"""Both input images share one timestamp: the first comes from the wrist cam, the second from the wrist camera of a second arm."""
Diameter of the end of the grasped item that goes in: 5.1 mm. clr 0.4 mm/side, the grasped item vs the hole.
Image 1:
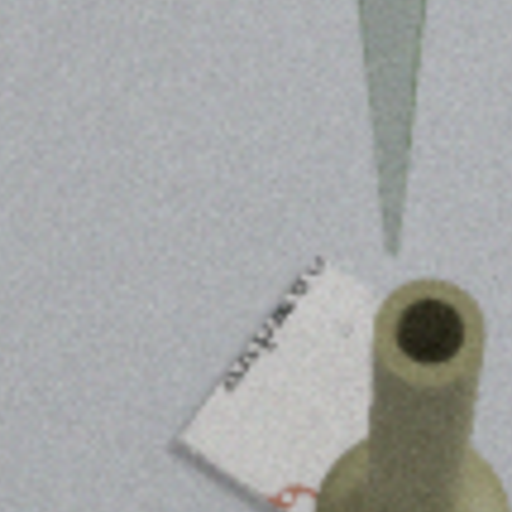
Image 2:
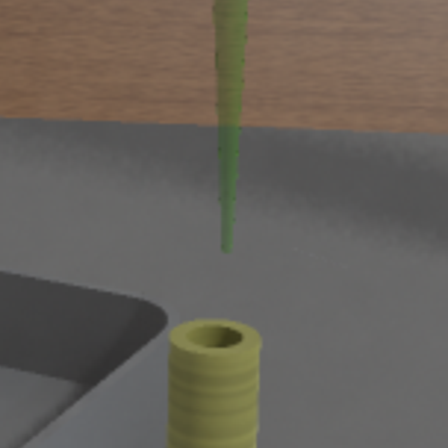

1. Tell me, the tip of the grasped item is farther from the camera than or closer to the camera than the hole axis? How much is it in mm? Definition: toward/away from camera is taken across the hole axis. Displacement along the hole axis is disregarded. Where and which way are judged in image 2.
Farther, 4.8 mm

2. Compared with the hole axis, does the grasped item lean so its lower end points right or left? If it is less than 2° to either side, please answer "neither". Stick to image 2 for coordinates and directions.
neither

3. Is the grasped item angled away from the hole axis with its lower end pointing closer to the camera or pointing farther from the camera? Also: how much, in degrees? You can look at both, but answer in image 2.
Closer, 1°
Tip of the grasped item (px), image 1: (392, 250)
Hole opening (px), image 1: (429, 331)
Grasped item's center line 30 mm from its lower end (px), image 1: (392, 66)
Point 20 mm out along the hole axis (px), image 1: (439, 226)
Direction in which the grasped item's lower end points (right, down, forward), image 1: [0.00, 0.49, 0.87]
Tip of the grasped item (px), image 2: (226, 252)
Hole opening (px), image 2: (214, 336)
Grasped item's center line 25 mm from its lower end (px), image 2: (230, 16)
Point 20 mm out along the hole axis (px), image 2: (220, 151)
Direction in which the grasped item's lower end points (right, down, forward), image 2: [0.01, 0.95, 0.32]
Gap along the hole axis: 7.5 mm
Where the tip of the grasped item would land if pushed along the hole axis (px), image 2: (224, 319)
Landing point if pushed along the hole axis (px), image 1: (390, 288)
